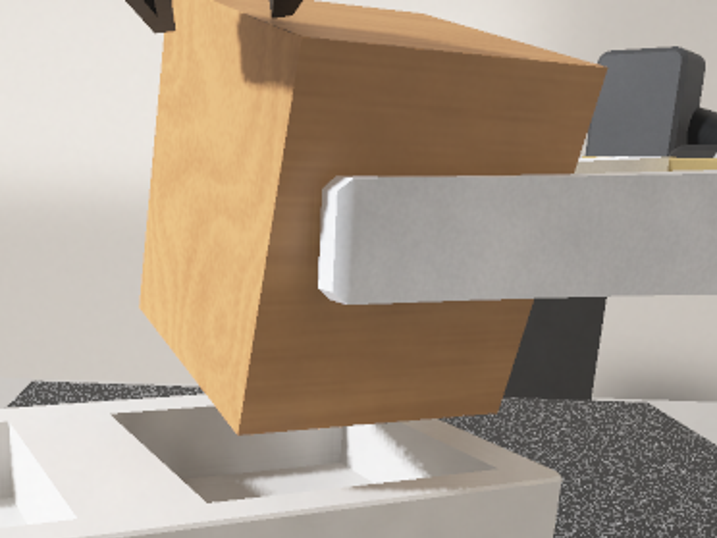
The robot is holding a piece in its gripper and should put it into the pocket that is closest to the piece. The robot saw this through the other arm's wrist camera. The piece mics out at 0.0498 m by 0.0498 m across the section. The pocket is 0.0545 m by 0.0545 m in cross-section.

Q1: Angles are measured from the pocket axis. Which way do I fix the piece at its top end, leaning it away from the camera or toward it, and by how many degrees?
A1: Away from the camera, 13°
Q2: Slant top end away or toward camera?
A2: away
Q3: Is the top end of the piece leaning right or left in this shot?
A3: Right.
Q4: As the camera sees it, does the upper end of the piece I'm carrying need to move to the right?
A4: No
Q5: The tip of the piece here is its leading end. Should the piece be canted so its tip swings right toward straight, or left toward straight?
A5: Right
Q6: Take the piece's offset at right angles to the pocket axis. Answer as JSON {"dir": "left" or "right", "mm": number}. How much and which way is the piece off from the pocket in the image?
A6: {"dir": "right", "mm": 3}
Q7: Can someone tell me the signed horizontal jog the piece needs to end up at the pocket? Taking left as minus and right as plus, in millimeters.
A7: -3 mm
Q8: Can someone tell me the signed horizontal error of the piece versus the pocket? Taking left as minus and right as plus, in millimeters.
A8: +3 mm
